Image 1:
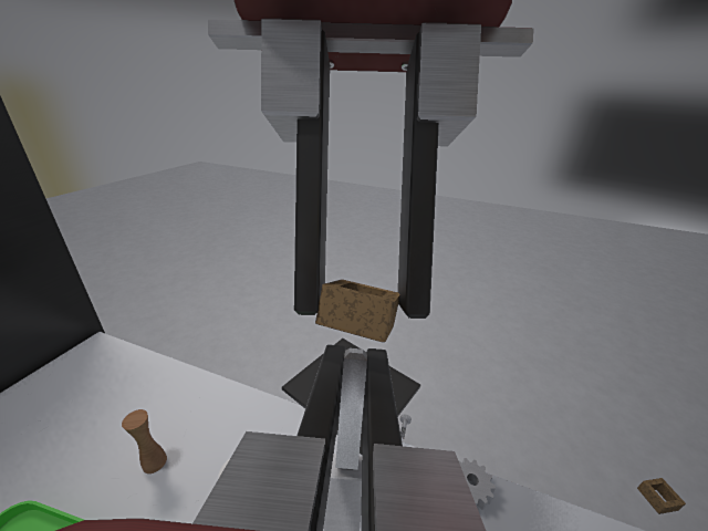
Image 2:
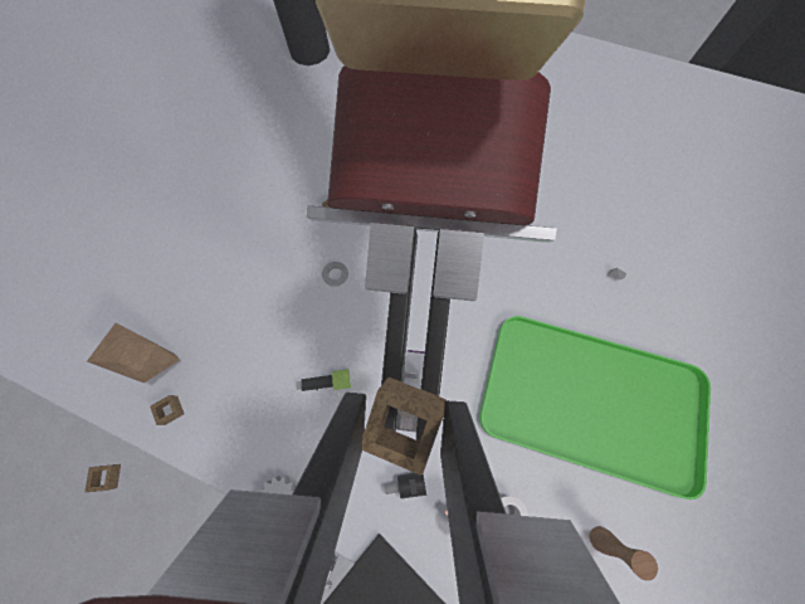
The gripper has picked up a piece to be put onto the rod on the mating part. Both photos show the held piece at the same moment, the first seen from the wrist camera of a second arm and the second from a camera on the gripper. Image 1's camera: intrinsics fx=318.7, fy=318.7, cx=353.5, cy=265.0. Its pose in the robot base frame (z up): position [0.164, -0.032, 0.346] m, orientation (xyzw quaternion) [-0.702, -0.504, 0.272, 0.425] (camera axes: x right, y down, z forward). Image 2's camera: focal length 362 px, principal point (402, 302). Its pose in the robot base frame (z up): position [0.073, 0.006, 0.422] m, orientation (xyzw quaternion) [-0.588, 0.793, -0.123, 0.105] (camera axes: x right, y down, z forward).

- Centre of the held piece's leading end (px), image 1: (357, 325)
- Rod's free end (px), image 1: (356, 350)
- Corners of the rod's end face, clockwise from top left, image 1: (350, 348), (362, 349), (362, 353), (349, 352)
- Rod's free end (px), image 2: (406, 423)
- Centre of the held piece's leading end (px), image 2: (407, 416)
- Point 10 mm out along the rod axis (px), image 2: (404, 433)
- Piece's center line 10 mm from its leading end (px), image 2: (402, 426)
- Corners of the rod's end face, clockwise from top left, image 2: (401, 416), (413, 418), (411, 429), (400, 428)
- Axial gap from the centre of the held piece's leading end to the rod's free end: 13.3 mm
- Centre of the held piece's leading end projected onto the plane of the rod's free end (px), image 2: (409, 403)
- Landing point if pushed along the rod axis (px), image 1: (354, 358)
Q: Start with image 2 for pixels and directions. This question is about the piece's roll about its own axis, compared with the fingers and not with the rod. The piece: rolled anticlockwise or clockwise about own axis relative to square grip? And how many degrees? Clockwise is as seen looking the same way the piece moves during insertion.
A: Clockwise, 13.5°
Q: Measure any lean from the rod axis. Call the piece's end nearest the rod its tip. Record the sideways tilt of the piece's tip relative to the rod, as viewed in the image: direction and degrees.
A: Right, 7.0°
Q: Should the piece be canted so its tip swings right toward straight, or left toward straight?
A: Left
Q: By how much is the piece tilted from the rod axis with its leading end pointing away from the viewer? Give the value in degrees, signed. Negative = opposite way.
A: +0.1
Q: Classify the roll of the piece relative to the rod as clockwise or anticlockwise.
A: Clockwise
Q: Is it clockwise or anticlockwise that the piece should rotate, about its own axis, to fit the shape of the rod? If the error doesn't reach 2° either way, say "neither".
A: Anticlockwise
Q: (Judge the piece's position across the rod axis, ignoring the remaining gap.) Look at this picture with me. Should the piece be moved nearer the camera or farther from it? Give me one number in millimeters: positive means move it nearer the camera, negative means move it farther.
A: -9.4 mm
